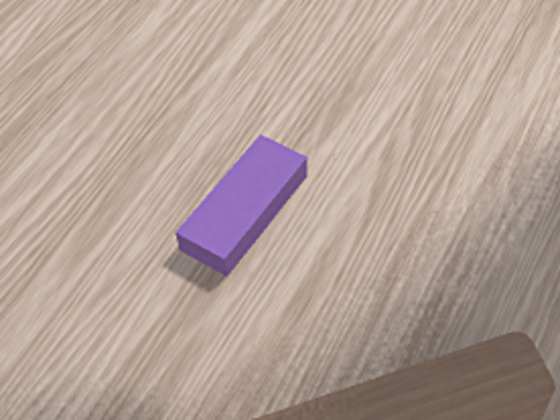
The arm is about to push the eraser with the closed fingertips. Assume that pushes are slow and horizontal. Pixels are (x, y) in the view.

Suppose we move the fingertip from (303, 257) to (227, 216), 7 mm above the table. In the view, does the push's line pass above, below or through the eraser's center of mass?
Below it

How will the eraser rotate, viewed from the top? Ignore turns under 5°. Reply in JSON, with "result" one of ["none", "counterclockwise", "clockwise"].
{"result": "clockwise"}
